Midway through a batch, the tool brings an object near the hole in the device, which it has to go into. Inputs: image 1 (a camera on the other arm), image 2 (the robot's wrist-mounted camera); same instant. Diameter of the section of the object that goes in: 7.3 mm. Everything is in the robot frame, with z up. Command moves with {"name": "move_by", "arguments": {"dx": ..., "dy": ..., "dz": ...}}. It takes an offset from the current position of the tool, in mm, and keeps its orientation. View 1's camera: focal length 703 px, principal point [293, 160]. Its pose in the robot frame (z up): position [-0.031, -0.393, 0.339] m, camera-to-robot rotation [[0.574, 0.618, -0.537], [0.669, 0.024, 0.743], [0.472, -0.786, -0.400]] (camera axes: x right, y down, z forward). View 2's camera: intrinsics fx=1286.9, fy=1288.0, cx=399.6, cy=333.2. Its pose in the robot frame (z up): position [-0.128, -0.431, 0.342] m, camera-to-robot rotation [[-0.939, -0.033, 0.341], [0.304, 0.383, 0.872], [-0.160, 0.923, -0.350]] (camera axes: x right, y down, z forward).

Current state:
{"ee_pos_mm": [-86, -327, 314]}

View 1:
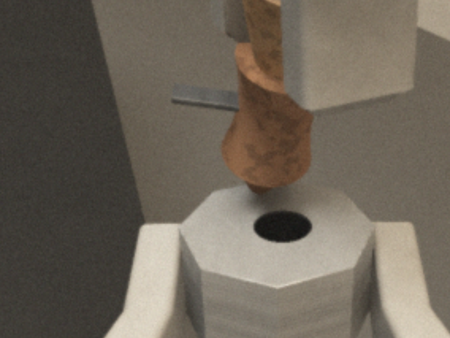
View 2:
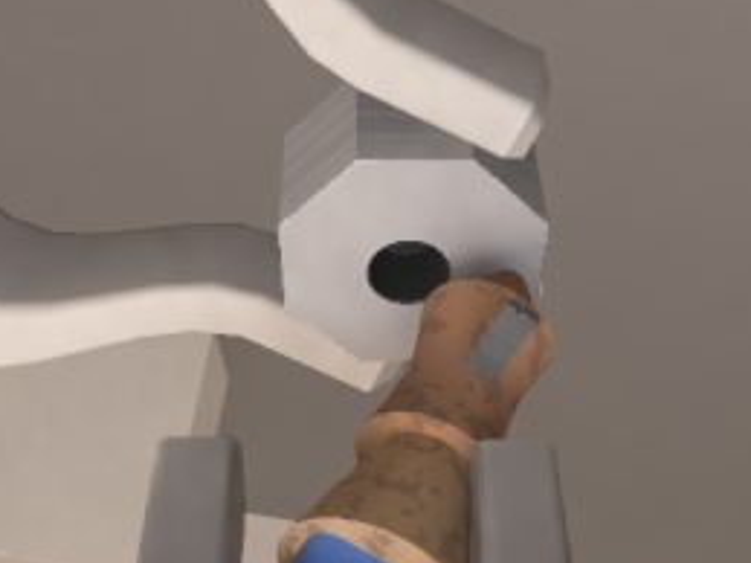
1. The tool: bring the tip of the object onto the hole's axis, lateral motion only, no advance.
{"name": "move_by", "arguments": {"dx": 10, "dy": -4, "dz": 2}}
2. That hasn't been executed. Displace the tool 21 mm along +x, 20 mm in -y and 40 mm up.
{"name": "move_by", "arguments": {"dx": 21, "dy": -20, "dz": 40}}
